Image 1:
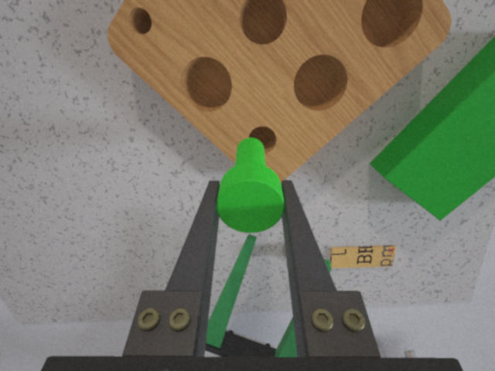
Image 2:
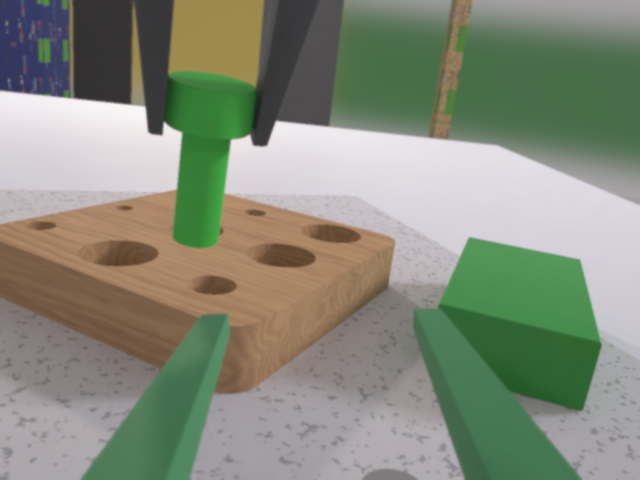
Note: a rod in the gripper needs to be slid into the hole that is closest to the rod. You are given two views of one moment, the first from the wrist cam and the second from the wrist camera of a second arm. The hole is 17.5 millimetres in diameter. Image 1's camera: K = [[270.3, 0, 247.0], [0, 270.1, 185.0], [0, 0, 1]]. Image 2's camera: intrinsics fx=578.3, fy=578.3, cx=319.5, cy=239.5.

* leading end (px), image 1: [250, 150]
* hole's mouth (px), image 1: [262, 140]
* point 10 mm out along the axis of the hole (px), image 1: [262, 144]
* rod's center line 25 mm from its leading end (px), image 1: [250, 173]
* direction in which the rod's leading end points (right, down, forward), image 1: [0.01, -0.55, 0.84]
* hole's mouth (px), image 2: [212, 284]
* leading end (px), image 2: [195, 237]
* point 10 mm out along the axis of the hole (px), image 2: [213, 258]
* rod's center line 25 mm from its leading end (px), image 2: [203, 168]
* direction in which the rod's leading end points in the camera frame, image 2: [-0.19, 0.89, 0.41]
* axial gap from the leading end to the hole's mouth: 18 mm
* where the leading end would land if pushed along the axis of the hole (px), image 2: [193, 285]
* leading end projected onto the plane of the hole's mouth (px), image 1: [251, 141]
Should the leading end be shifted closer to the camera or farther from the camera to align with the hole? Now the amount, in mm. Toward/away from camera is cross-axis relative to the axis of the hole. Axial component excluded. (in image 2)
2 mm farther
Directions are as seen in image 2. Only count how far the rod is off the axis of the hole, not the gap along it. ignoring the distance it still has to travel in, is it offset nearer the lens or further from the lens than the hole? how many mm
nearer the lens, 2 mm
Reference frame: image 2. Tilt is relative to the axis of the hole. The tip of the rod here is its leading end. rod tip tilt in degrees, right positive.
-3
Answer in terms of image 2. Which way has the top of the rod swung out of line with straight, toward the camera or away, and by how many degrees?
Toward the camera, 8°
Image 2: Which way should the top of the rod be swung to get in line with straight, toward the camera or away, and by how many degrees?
Away from the camera, 8°
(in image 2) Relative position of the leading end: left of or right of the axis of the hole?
left
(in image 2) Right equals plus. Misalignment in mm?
-7 mm
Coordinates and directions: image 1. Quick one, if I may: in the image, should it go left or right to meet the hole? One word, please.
right
